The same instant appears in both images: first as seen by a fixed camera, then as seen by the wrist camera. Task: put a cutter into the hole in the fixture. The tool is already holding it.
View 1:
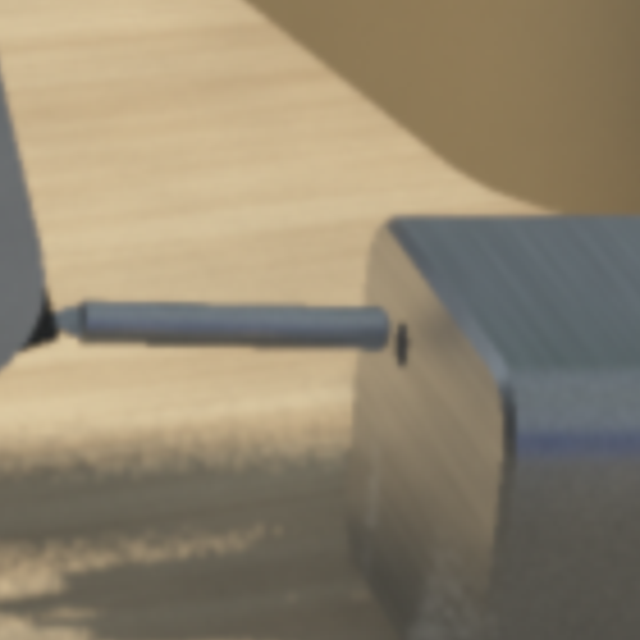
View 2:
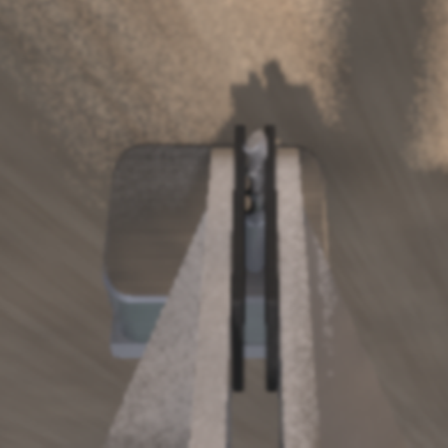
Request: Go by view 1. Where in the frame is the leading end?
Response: (385, 329)
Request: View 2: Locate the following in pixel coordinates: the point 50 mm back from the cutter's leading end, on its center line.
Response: (254, 144)
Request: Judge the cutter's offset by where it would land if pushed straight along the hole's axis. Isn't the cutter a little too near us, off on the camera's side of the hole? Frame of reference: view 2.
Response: Yes
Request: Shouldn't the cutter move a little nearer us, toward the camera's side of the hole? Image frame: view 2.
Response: No
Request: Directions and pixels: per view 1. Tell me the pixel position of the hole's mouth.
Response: (401, 344)
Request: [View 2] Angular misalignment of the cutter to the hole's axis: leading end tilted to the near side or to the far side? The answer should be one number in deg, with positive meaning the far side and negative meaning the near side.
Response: 2
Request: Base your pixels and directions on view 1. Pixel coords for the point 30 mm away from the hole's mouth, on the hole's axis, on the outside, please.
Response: (3, 345)
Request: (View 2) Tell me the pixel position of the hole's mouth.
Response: (259, 257)
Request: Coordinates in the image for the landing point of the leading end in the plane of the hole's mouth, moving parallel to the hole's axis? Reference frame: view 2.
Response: (254, 266)
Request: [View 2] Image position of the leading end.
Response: (254, 263)
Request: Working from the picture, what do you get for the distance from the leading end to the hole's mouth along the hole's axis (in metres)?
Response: 0.002 m
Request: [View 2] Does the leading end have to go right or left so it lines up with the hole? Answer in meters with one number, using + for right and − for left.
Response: 0.001
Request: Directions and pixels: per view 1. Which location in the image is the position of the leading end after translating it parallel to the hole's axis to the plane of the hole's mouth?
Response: (406, 329)
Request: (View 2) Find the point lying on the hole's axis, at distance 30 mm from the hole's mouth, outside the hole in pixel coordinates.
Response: (263, 187)
